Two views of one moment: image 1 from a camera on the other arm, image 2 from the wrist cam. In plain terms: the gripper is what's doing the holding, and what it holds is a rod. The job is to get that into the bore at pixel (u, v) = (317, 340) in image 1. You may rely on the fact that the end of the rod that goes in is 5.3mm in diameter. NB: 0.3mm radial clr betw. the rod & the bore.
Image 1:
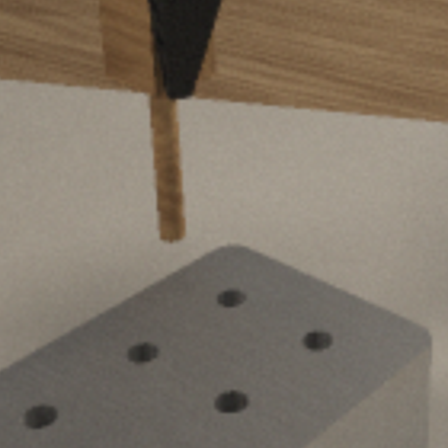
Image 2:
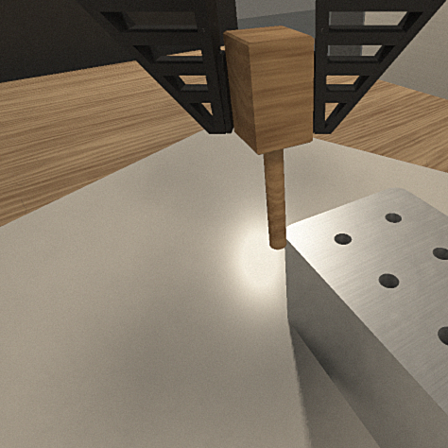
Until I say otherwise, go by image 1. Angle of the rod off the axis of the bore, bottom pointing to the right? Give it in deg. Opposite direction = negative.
0
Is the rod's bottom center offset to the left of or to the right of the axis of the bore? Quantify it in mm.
27 mm left
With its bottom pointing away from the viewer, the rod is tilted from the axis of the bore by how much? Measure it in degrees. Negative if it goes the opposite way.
0
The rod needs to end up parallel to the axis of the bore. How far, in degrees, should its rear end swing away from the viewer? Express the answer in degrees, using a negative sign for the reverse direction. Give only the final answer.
0
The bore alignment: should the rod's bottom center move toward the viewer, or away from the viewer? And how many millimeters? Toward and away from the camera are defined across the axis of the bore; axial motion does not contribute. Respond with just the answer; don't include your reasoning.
34 mm toward
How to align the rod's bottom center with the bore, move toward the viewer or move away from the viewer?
toward
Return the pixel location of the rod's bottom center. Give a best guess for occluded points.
(172, 235)
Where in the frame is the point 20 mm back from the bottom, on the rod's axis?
(166, 147)
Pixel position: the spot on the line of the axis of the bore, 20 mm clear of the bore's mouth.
(316, 245)
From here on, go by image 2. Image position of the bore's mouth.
(393, 217)
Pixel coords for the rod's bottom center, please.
(278, 244)
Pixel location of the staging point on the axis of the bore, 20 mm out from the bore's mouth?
(401, 167)
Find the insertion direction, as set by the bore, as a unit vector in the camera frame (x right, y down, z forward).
[0.00, 0.82, 0.58]
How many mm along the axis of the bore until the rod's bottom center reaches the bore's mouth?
4 mm
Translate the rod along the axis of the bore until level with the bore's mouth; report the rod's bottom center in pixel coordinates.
(278, 253)
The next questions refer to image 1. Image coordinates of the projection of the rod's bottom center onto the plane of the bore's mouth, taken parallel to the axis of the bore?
(173, 251)
